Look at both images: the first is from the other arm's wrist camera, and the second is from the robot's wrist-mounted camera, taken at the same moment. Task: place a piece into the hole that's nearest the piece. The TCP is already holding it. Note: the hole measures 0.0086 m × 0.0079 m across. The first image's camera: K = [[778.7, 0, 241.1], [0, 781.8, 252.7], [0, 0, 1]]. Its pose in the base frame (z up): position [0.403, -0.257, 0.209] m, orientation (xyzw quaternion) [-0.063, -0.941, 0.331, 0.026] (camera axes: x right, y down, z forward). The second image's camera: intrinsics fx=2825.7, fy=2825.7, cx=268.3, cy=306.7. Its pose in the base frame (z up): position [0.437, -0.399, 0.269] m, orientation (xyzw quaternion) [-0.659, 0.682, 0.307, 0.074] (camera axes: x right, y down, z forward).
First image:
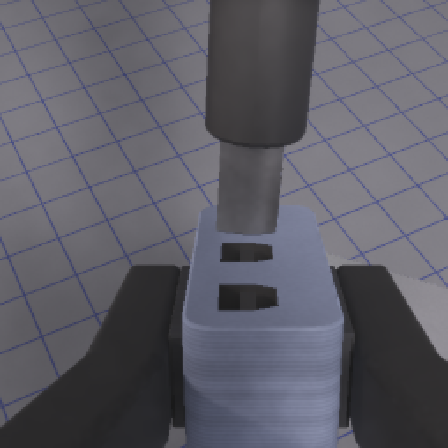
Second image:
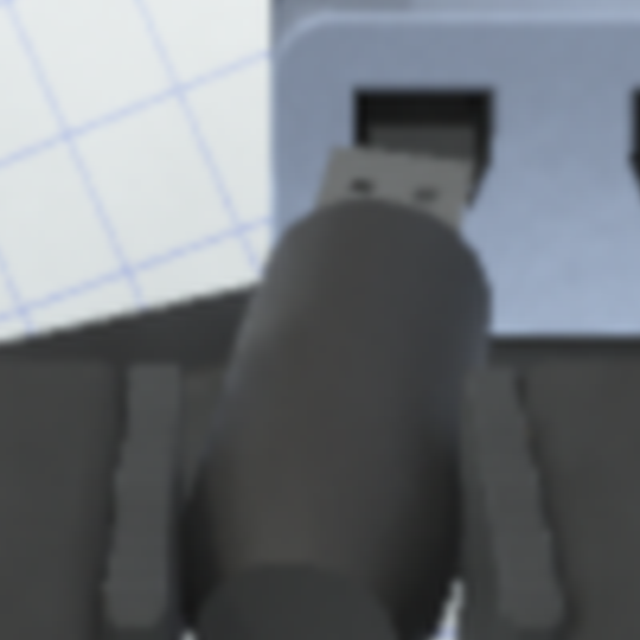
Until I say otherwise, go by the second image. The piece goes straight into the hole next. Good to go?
No. Tilt the piece's back end 8° right and 2° toward the camera, pivoting on its tip. Roll it 5° counterclockwise, as seen from its back end. Move the piece 2 mm right. Then guide it straight in.
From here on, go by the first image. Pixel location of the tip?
(248, 221)
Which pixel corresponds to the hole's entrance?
(247, 296)
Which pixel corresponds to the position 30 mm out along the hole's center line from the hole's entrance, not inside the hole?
(248, 68)
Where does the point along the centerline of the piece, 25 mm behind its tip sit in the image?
(263, 18)
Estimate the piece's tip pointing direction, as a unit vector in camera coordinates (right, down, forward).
[-0.06, 0.88, 0.47]
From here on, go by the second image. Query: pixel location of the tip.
(395, 211)
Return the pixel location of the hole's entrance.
(423, 149)
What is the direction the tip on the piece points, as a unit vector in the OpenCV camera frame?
[0.13, -0.42, 0.90]
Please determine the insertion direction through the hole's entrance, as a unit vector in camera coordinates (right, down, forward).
[0.00, -0.36, 0.93]
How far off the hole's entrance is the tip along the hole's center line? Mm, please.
11 mm
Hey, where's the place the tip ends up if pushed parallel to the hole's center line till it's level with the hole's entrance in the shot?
(387, 149)
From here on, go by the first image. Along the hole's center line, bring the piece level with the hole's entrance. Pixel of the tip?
(248, 303)
